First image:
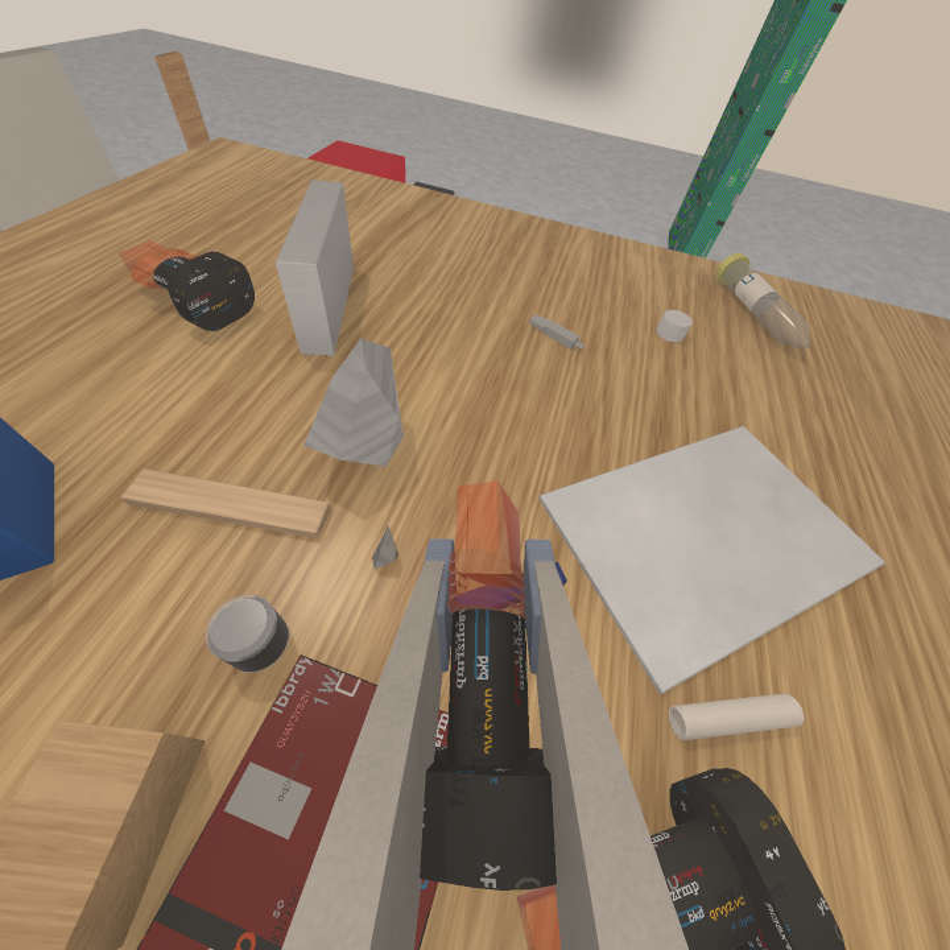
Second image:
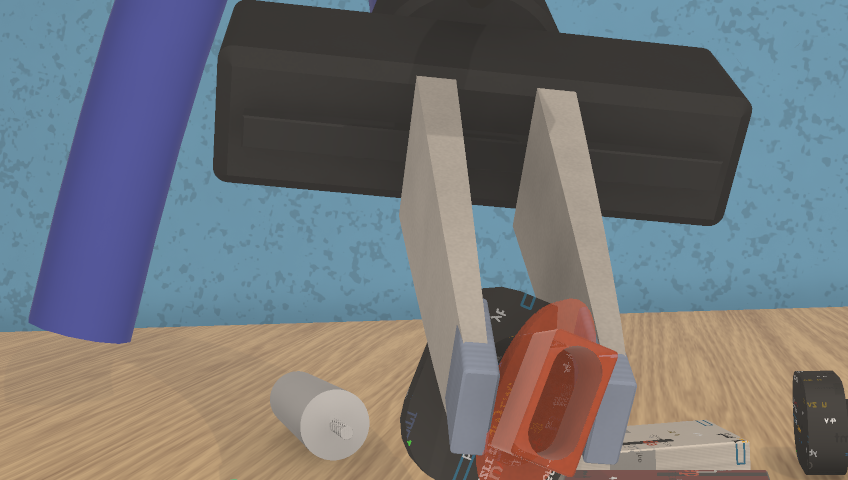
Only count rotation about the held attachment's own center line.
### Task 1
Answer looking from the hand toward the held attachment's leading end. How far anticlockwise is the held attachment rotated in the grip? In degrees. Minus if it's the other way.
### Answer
17.5
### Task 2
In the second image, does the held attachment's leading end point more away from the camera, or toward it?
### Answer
Toward
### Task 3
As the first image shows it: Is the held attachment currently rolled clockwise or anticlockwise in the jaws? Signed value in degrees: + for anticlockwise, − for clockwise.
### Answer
17.5
